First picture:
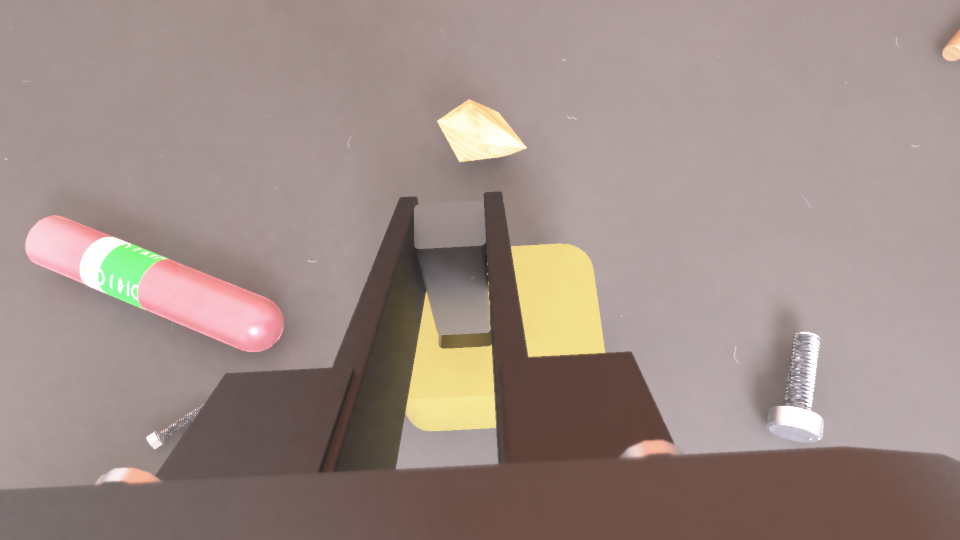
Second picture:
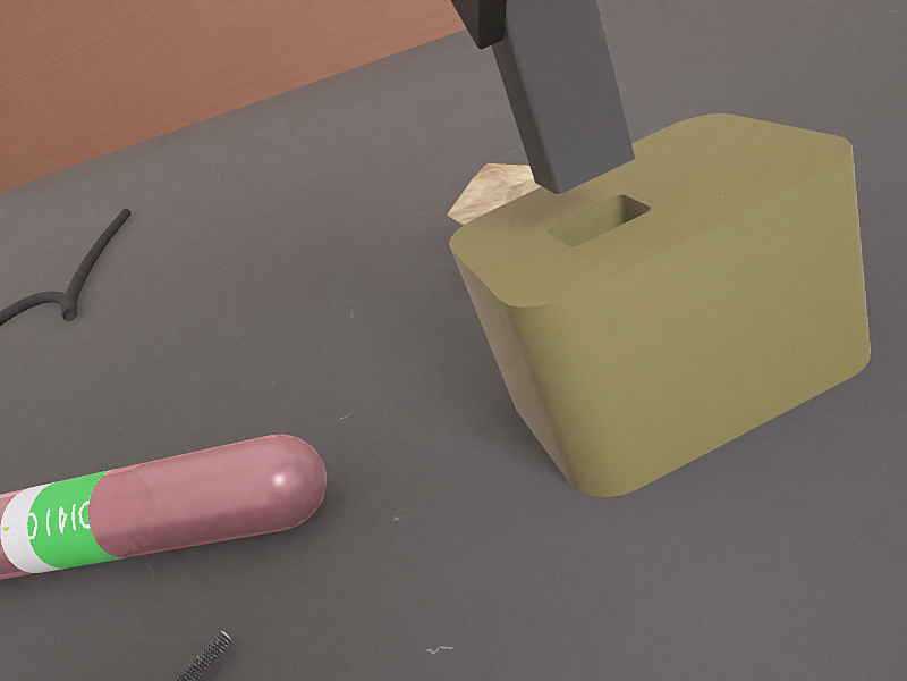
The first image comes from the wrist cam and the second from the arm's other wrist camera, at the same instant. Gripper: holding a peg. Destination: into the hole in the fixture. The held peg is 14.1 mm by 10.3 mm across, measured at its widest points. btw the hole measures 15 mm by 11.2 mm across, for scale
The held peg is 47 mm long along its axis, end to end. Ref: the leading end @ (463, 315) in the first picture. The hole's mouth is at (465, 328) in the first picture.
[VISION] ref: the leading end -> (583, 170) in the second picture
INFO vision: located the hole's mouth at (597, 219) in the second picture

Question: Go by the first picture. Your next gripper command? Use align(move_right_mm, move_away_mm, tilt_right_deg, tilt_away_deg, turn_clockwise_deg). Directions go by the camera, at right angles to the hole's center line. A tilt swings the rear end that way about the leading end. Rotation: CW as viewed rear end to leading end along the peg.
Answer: align(0.0, 0.0, 0, 0, 0)

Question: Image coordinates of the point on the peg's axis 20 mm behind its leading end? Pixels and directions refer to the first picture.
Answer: (458, 283)

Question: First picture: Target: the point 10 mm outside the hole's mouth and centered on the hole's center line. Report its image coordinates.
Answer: (462, 314)

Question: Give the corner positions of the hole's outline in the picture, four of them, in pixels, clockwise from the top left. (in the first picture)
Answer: (438, 311), (491, 308), (493, 346), (438, 349)

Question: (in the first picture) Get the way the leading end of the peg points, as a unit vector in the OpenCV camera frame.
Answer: [0.03, 0.44, 0.90]

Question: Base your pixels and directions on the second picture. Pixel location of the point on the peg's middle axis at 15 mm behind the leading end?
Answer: (557, 78)

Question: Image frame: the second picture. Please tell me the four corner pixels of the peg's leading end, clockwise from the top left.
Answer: (532, 181), (607, 146), (637, 157), (557, 195)

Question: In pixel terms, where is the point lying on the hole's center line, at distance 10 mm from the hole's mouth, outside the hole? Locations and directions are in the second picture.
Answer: (582, 164)

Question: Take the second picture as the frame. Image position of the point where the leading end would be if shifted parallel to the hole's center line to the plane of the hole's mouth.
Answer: (597, 219)

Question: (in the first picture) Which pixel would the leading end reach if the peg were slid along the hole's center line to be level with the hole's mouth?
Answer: (465, 328)
